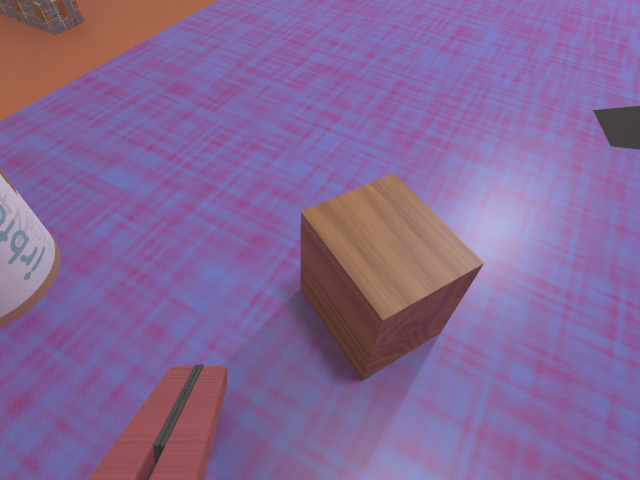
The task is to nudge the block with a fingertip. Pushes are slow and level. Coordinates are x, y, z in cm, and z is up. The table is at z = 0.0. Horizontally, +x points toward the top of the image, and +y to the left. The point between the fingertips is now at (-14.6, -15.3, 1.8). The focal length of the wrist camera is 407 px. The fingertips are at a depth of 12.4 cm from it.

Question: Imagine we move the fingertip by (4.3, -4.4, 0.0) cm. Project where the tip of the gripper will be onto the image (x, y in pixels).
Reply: (341, 259)

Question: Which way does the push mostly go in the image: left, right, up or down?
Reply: right

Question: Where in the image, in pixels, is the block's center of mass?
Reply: (377, 277)

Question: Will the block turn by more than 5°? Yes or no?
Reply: Yes

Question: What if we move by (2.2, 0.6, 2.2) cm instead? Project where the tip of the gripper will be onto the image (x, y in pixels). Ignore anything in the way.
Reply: (179, 271)

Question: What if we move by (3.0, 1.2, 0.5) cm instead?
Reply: (178, 280)

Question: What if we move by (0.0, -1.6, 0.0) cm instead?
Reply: (254, 374)

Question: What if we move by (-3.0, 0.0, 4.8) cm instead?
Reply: (110, 453)

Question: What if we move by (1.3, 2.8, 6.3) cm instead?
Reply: (5, 195)
